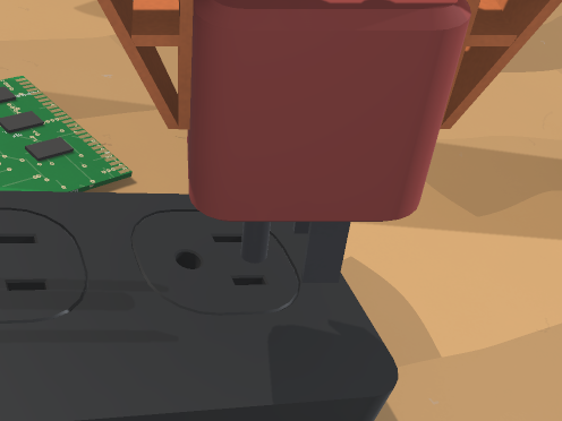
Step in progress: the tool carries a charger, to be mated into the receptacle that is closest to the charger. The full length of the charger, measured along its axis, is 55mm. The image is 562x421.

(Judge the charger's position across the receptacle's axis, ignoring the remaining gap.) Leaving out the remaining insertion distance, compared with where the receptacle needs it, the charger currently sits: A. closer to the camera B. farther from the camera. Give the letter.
A
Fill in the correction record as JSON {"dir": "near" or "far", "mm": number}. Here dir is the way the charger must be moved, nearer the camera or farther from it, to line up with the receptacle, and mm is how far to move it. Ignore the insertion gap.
{"dir": "far", "mm": 9.2}
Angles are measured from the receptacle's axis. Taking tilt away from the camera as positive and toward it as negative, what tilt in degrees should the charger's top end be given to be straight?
+8°
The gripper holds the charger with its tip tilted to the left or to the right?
The tip is tilted to the right.
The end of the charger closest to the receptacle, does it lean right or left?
It leans right.
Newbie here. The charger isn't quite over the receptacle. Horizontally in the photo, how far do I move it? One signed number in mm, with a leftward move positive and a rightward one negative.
+12.2 mm
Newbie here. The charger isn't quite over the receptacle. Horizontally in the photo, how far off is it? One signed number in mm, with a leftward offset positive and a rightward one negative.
-12.2 mm
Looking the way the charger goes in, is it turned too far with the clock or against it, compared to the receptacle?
With it
